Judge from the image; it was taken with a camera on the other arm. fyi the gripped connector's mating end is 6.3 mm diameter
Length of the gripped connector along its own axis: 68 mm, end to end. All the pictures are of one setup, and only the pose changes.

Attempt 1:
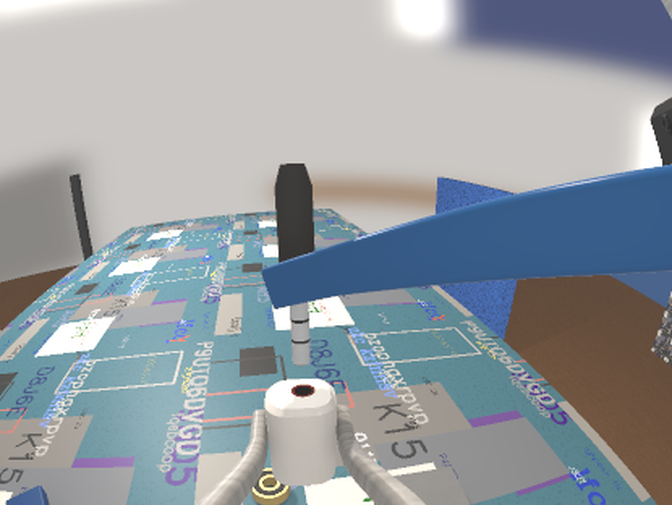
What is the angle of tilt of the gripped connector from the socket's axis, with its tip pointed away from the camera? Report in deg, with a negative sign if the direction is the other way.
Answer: 0
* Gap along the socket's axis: 11.3 mm

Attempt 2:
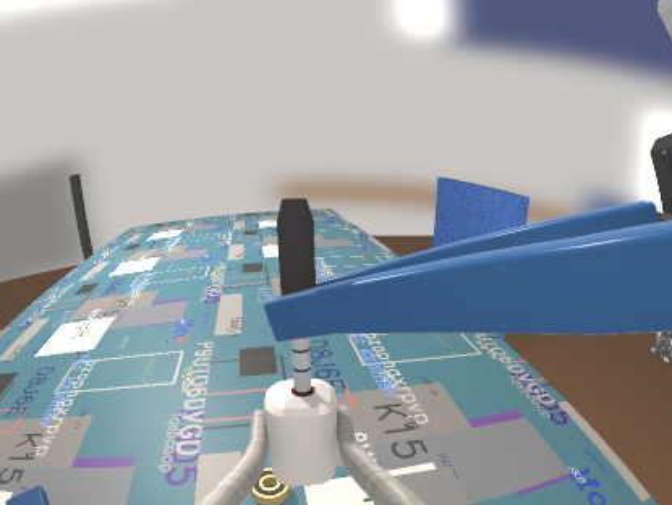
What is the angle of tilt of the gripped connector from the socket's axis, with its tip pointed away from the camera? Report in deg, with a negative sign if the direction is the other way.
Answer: 0
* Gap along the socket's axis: 0.4 mm

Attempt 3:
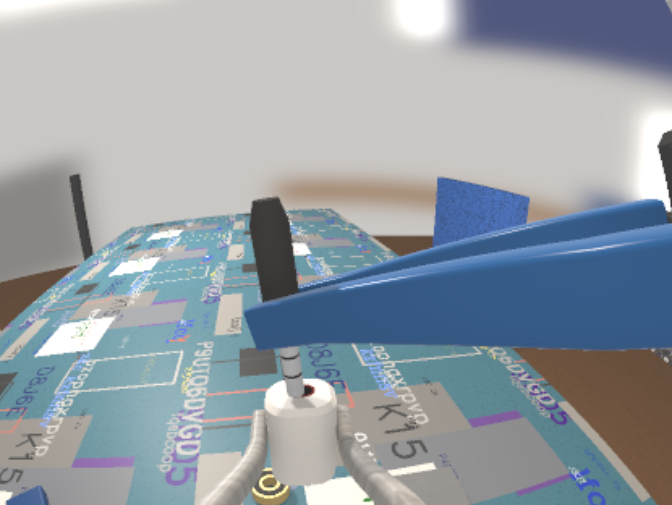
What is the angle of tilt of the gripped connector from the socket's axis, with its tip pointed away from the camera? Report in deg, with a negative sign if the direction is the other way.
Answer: 5
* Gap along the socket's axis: 1.4 mm

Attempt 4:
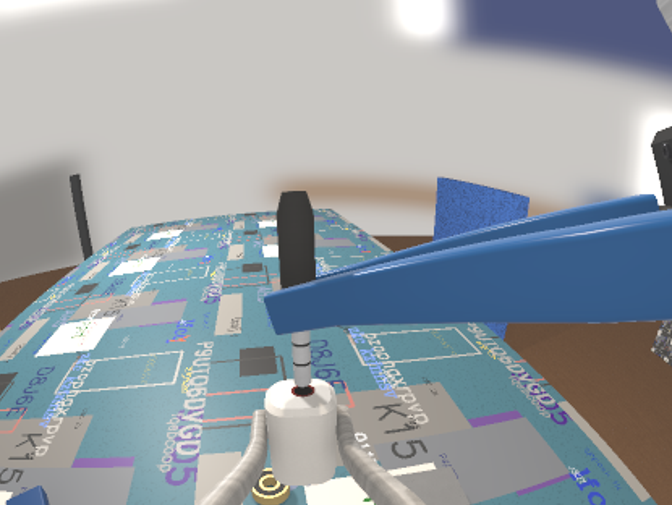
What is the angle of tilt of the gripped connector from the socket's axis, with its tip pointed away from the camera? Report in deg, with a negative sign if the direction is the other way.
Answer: 0
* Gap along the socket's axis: 2.7 mm

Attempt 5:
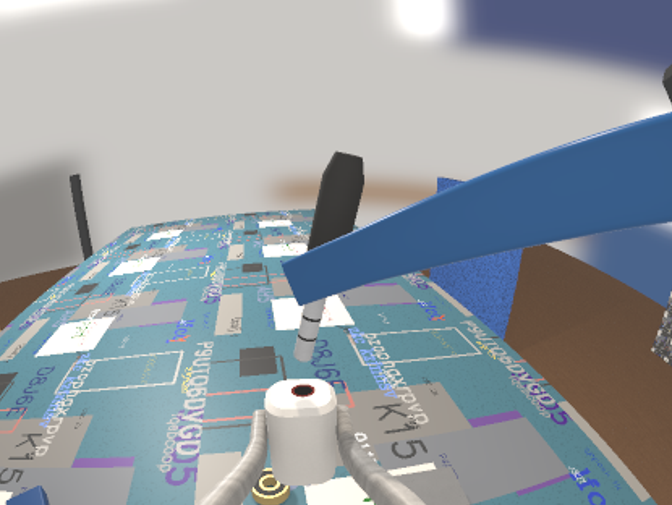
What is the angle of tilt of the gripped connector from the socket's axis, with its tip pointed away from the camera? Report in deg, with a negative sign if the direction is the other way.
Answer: 10
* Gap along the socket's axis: 15.3 mm

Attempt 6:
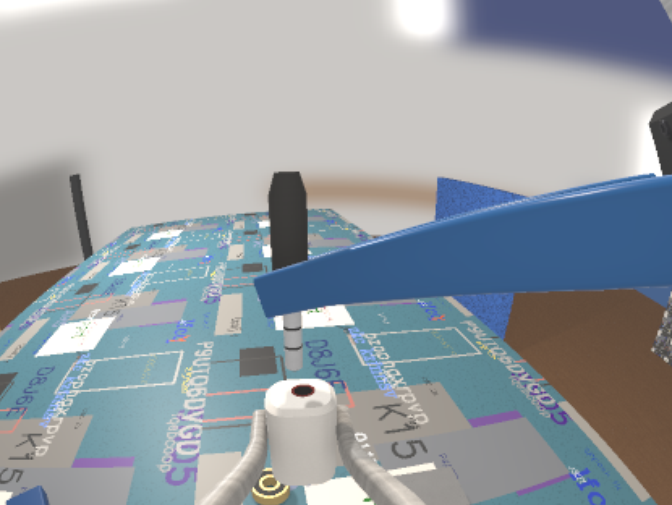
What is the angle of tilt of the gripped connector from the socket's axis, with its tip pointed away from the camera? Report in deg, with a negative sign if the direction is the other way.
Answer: 4
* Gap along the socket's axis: 8.9 mm

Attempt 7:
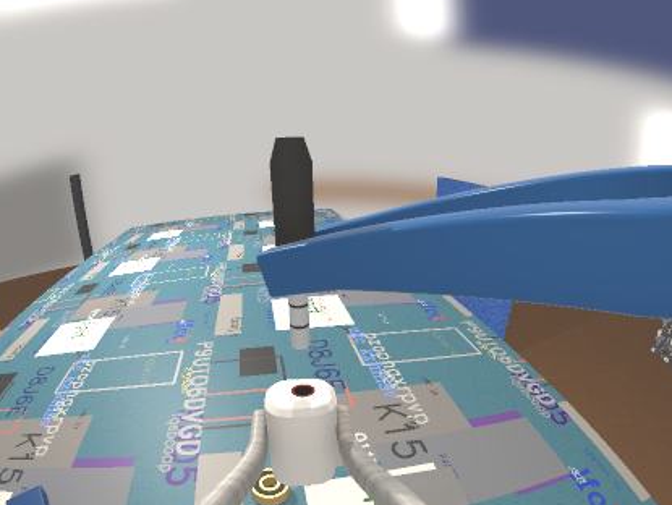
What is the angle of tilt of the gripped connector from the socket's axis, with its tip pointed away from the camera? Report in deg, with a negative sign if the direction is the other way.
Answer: 9
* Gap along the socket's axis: 19.0 mm

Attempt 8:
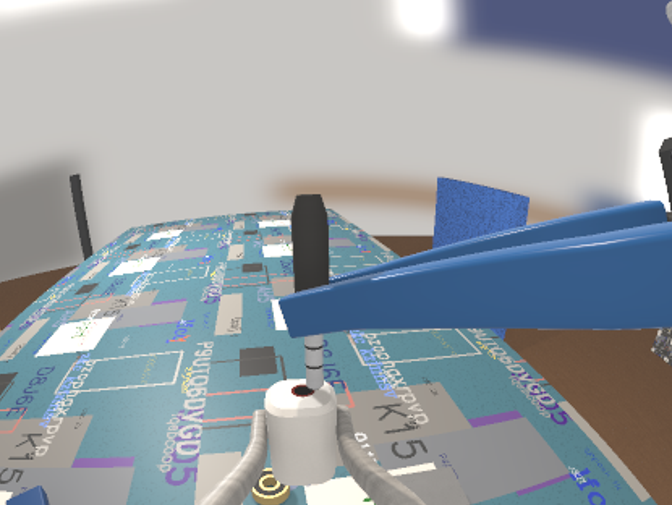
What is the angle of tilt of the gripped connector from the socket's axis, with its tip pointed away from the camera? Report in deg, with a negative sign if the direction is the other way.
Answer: 0
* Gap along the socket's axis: 1.4 mm
